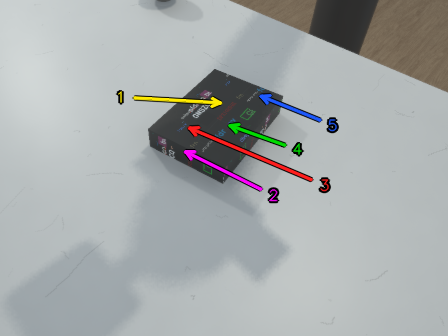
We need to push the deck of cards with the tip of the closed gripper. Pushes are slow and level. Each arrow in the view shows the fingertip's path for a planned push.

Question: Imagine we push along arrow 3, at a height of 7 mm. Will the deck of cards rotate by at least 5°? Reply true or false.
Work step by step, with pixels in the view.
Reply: The push goes from (311, 179) to (189, 128).
In the view, it goes mostly left.
The center of mass is at (218, 120).
The push's line passes below the center of mass.
Pushing left, below the center of mass, turns it clockwise.
Answer: true
